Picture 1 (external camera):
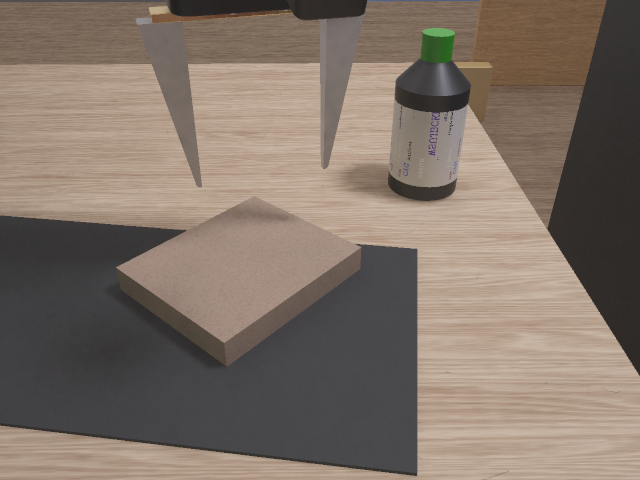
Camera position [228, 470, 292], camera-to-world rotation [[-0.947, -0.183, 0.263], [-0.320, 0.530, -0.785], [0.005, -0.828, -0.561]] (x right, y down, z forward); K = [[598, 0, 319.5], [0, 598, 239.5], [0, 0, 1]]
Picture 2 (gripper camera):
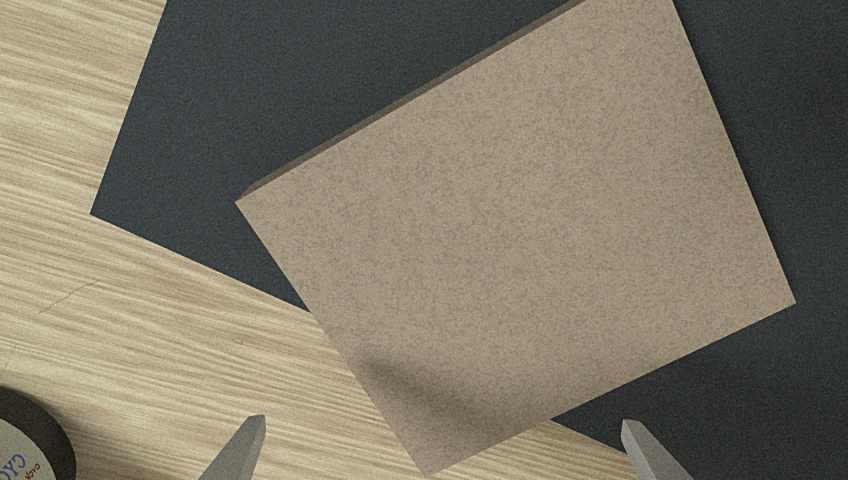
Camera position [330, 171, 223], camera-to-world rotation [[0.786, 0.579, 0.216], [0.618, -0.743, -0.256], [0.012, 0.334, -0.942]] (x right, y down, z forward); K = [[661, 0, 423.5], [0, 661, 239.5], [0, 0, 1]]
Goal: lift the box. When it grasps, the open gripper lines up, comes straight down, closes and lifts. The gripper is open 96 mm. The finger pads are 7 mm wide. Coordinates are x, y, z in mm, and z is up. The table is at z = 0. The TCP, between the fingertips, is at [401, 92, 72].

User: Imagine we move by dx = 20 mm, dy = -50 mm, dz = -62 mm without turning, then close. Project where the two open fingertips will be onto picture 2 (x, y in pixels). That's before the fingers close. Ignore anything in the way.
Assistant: [270, 442] and [521, 445]

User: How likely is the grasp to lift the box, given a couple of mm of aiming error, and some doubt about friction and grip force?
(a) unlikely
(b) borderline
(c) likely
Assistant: a

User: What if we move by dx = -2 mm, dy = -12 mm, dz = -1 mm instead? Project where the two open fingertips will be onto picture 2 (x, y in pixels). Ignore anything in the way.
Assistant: [236, 447] and [586, 452]

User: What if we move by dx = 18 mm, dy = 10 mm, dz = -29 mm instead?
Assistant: [352, 375] and [657, 379]

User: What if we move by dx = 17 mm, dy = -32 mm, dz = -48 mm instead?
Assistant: [283, 428] and [553, 432]

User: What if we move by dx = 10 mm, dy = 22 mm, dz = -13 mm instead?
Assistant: [348, 362] and [687, 367]
